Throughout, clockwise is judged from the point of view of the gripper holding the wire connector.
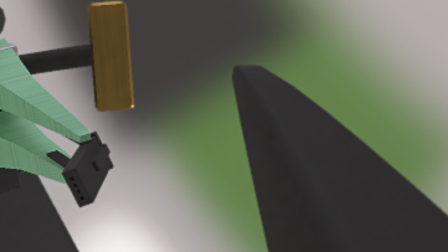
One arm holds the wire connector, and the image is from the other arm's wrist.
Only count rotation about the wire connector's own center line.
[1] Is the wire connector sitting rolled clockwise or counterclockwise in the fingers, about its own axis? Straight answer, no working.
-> clockwise
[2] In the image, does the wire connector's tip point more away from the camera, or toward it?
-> toward
